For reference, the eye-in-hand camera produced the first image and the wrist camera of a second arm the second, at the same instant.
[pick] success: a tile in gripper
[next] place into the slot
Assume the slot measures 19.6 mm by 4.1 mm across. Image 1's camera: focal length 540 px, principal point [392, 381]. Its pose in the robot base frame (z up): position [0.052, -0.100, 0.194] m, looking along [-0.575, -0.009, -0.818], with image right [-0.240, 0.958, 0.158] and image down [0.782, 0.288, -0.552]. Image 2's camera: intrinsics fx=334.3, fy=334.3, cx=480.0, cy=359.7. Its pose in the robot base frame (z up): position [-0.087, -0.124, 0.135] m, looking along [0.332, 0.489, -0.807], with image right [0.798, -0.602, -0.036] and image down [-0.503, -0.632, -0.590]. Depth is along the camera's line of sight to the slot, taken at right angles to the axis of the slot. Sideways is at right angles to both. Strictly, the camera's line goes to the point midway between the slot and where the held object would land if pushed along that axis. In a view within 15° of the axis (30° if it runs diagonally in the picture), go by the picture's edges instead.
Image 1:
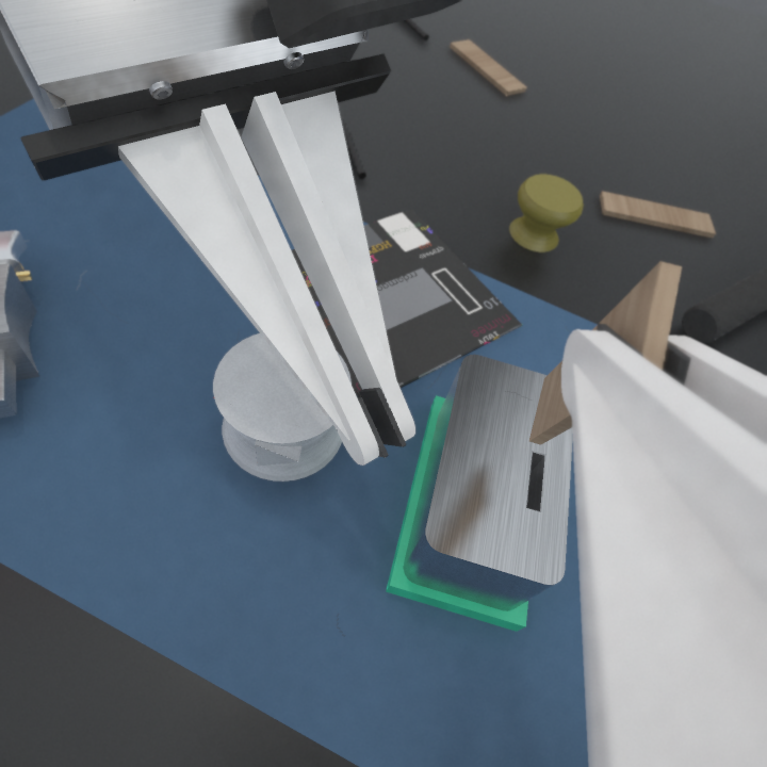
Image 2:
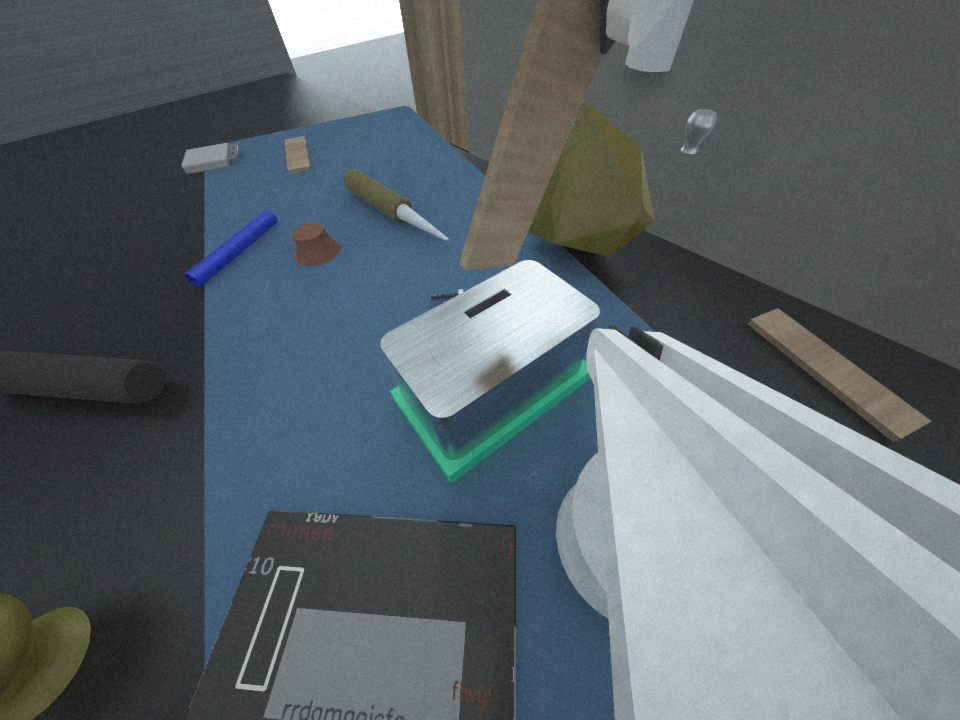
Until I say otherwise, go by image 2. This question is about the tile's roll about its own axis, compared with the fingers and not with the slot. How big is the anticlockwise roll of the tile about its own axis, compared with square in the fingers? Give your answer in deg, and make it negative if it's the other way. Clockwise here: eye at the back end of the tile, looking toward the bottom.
-13
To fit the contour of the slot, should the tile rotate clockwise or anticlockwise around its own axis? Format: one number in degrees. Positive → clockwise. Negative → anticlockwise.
-2
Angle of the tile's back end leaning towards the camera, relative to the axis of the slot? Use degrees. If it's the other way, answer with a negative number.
-9
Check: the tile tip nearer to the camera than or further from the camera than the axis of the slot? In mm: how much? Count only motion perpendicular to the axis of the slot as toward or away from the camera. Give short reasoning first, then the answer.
Image 2: bottom at [487, 264], slot at [487, 302]
Image 1: bottom at [542, 411], slot at [536, 480]
Let g be the gap along the axis, d the offset away from image 2's camera, and s the offset to the right in image 2
s ≈ 0.3 mm
In image 2 it looks 11.1 mm out along the axis: 0.72 g + 0.7 d = 11.1
In image 1 it looks -11.5 mm across the axis (right is positive): 1.0 d - 0.1 s = -11.5
Solving: g = 26.6 mm, d = -11.5 mm
Final answer: Nearer, 11.5 mm
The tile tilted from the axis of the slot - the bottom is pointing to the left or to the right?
Left
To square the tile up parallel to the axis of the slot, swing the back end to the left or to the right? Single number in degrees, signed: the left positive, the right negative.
20
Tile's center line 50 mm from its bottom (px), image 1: [608, 358]
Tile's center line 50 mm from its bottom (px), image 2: [567, 43]
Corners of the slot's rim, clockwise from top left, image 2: [463, 311], [504, 288], [511, 294], [470, 317]
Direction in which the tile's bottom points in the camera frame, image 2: [-0.30, 0.68, 0.67]
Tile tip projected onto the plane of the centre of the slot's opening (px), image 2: [489, 325]
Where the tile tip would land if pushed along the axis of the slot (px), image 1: [510, 453]
